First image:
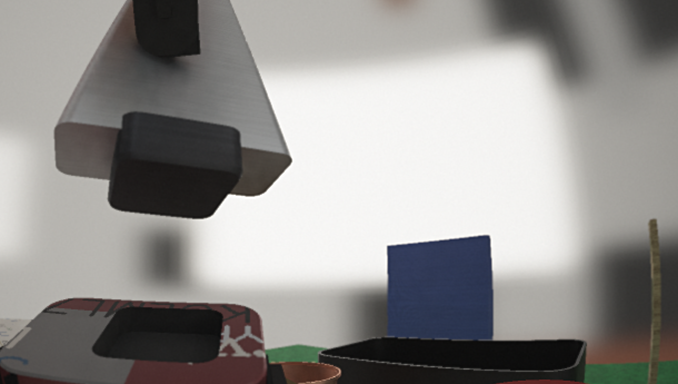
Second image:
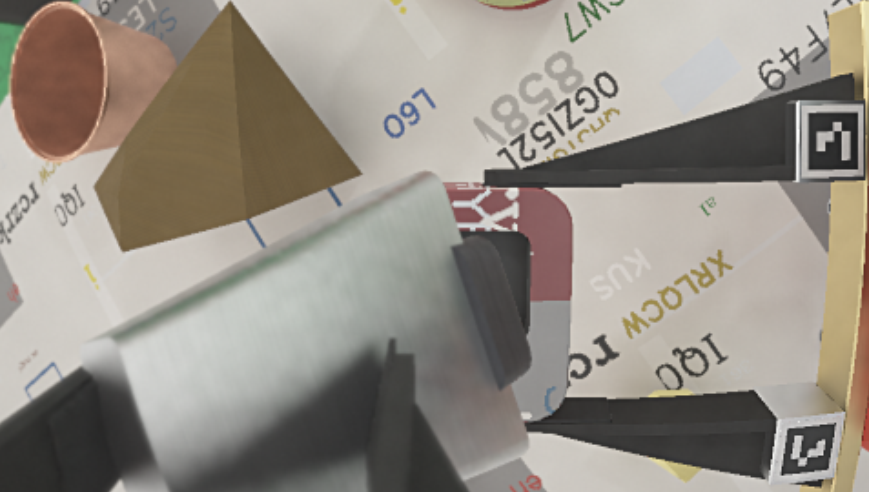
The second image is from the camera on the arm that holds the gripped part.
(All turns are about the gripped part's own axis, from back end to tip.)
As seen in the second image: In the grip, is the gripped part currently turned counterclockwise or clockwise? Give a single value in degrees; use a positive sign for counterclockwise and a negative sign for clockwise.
22

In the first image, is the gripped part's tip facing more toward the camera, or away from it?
toward

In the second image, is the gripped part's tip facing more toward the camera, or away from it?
away
